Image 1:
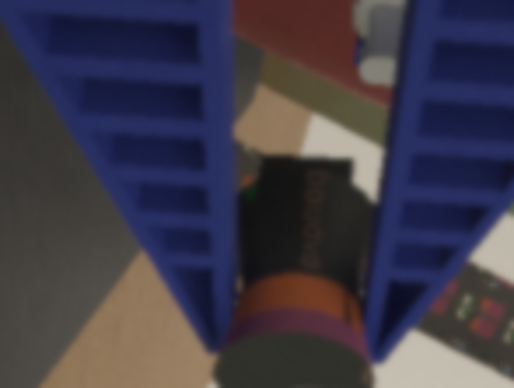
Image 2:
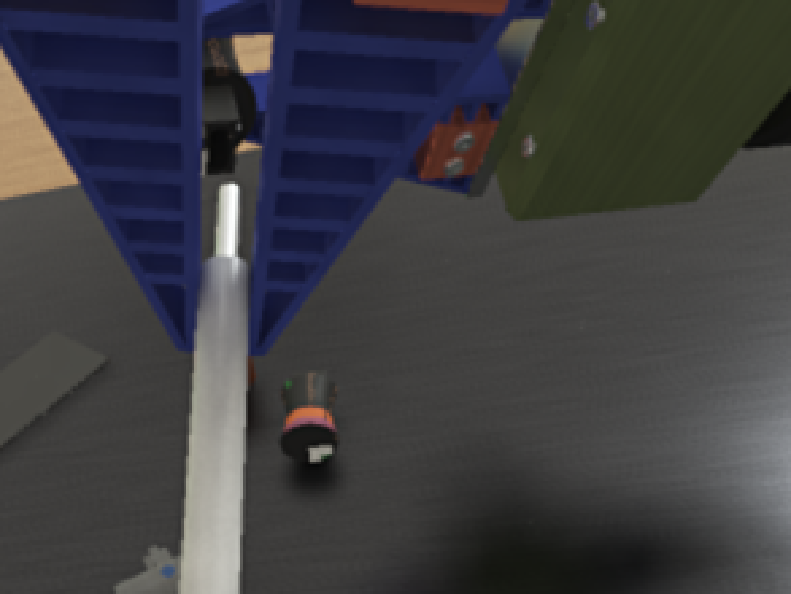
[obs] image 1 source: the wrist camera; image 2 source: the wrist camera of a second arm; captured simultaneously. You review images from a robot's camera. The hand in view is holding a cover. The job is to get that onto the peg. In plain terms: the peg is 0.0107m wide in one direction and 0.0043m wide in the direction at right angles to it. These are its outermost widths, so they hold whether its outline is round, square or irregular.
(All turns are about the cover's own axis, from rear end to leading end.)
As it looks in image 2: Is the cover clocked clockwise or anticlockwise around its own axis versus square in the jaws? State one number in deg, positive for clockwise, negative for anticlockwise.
1

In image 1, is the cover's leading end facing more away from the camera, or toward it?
away

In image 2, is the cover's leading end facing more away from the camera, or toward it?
toward

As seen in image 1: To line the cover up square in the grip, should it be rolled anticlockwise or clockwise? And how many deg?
clockwise, 1°
